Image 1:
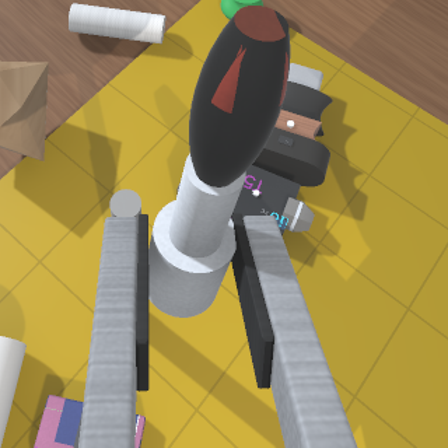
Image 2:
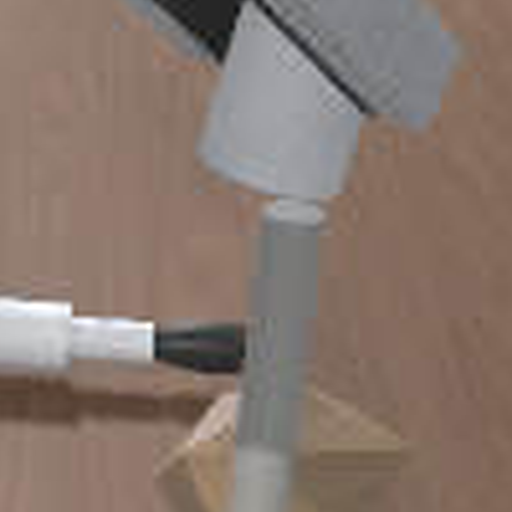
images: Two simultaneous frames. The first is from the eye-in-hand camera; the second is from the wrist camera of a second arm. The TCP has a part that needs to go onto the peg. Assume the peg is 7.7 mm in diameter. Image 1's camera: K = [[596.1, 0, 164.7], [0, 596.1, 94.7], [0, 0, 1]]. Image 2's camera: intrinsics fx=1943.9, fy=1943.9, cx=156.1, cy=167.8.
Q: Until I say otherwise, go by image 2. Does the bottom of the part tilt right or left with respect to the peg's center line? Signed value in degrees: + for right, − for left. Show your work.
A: Bottom at [267, 173]
10 mm back along its center line: [295, 85]
If it were straight, that would be at [277, 83]
The difference has a component of 18.0 px right
At about 9.63 px/mm, that's 18.0 / 9.63 = 1.9 mm
Its tail end leans asin(1.9 / 10) = 11° that way, so its bottom points left
So: -11
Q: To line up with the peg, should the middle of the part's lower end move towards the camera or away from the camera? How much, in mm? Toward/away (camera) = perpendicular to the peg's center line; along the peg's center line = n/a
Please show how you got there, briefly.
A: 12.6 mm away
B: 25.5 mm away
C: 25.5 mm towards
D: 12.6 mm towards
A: Image 2: bottom at [267, 173], peg at [293, 211]
Image 1: bottom at [180, 281], peg at [125, 203]
Let g be the gap along the axis, d the offset away from image 2's camera, and s the offset to the right in image 2
s ≈ -3.4 mm
In image 2 it looks 3.7 mm out along the axis: 0.94 g + 0.35 d = 3.7
In image 1 it looks -16.7 mm out along the axis: 0.39 g + 0.8 d + 0.46 s = -16.7
Solving: g = 13.4 mm, d = -25.5 mm
So: B
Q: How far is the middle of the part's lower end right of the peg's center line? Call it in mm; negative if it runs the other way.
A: -3.4
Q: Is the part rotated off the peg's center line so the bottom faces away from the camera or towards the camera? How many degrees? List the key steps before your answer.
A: Bottom at [267, 173]
10 mm back along its center line: [295, 85]
If it were straight, that would be at [277, 83]
The difference has a component of 2.1 px away from the camera
At about 2.76 px/mm, that's 2.1 / 2.76 = 0.8 mm
Its tail end leans asin(0.8 / 10) = 5° that way, so its bottom points towards the camera
So: 5° towards
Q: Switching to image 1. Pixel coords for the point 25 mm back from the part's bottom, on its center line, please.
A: [200, 215]
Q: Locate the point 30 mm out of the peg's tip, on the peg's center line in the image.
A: [120, 144]
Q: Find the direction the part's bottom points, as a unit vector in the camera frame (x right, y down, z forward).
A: [-0.12, 0.68, 0.72]
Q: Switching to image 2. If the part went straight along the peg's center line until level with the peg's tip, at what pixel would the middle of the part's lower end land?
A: [254, 290]
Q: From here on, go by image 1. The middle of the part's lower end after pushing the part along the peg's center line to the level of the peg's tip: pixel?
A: [178, 298]
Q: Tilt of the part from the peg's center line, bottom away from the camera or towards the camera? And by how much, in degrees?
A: 10° towards
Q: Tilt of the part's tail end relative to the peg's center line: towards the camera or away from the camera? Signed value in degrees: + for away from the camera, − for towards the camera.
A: 10
